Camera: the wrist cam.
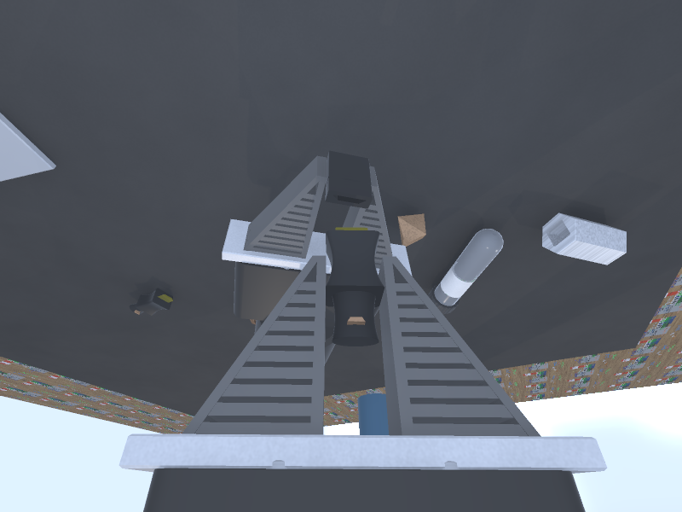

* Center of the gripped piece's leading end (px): (351, 228)
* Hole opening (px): (348, 199)
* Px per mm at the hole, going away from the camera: 1.9
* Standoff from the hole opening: 16.0 mm
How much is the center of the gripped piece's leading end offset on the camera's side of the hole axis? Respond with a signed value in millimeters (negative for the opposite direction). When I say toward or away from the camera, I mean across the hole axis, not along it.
1.9
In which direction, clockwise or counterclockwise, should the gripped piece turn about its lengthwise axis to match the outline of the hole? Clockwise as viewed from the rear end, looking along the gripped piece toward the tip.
Clockwise
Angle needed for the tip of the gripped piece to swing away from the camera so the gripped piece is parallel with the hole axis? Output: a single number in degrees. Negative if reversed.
0.9
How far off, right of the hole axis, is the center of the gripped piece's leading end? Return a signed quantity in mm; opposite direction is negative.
0.5
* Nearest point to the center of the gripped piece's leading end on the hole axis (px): (350, 232)
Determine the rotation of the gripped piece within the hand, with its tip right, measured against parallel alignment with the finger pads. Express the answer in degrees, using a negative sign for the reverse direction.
0.0
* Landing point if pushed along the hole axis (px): (350, 196)
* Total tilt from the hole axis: 1.0 deg
